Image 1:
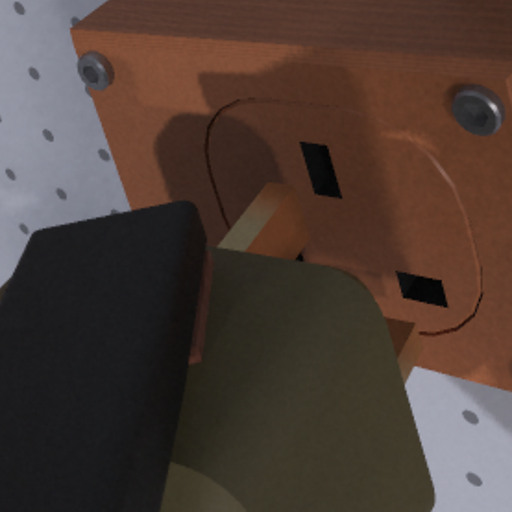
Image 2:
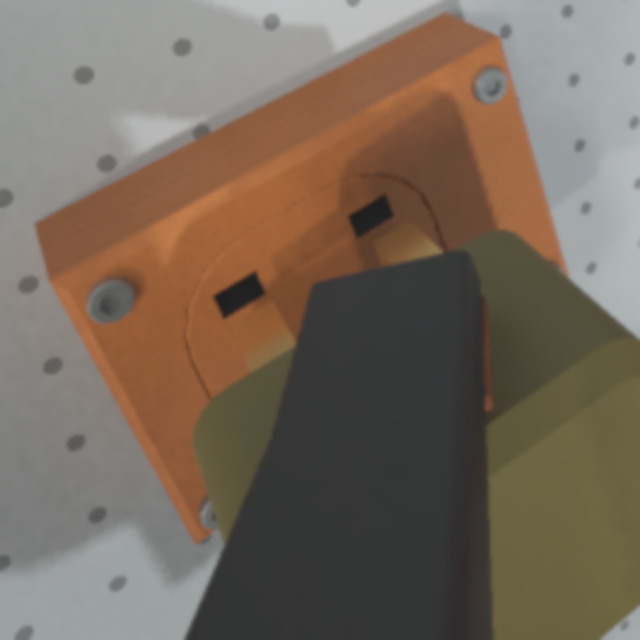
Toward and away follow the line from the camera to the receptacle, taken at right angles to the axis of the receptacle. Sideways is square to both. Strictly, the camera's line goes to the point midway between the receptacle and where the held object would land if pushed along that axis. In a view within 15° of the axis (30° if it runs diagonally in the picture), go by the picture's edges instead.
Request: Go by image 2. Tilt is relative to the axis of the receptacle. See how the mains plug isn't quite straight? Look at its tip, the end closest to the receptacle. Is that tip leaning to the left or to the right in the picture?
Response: Right
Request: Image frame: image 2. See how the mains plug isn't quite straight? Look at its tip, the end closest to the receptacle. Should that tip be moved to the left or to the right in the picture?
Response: Left
